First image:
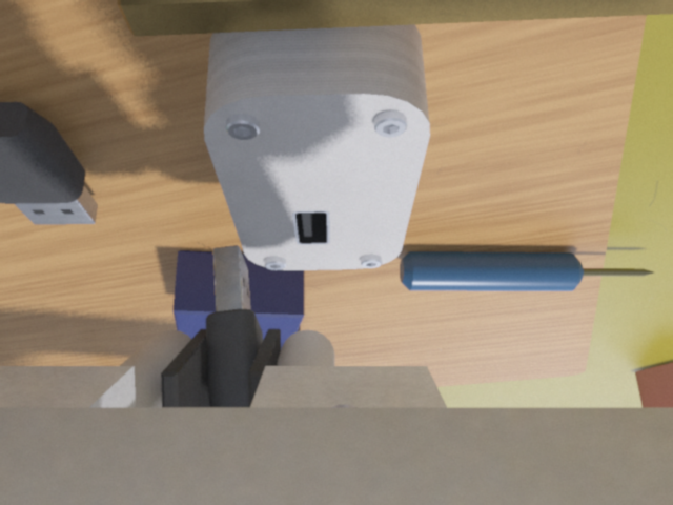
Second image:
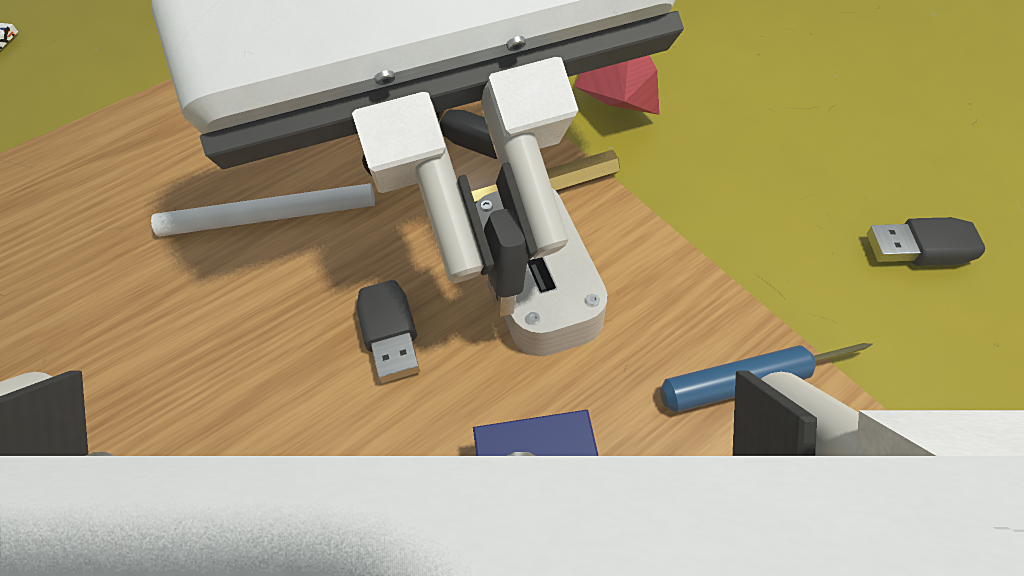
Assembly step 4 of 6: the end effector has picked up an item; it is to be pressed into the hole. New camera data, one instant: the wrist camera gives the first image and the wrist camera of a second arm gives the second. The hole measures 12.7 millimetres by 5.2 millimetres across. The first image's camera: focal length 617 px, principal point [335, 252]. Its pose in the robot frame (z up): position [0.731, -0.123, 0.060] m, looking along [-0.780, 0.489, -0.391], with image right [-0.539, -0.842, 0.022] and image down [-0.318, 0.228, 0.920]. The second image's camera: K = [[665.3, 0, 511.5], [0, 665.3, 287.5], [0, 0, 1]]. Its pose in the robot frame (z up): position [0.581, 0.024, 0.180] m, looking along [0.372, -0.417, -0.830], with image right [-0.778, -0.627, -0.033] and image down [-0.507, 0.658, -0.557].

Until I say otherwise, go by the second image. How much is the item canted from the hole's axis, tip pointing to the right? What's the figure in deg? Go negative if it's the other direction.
-6
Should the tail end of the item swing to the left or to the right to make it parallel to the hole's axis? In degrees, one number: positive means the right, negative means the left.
-6
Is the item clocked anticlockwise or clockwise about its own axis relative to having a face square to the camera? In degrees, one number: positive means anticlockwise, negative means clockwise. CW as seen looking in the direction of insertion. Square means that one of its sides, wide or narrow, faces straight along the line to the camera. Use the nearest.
22
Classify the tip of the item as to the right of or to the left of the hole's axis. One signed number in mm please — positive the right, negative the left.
-12.4
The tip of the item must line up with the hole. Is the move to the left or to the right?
Right
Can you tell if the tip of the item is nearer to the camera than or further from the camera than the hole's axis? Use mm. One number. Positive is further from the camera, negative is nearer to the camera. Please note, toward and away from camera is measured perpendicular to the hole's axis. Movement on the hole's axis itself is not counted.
-10.1
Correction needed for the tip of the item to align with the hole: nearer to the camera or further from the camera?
Further
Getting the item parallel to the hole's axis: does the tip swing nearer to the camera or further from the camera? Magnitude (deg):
1 deg further
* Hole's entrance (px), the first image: [312, 228]
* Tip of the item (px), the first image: [231, 258]
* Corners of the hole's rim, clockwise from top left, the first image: [294, 212], [326, 211], [327, 243], [299, 243]
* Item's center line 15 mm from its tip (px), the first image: [236, 339]
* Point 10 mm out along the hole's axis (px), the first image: [312, 283]
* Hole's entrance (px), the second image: [541, 274]
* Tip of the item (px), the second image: [500, 299]
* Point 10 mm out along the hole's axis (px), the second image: [541, 254]
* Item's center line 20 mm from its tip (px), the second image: [504, 256]
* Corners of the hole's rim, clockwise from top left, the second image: [526, 261], [542, 256], [556, 288], [540, 293]
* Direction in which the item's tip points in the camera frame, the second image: [-0.06, 0.58, 0.81]
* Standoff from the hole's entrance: 2.8 mm
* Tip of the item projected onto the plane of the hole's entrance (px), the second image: [501, 304]
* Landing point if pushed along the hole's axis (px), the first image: [231, 244]
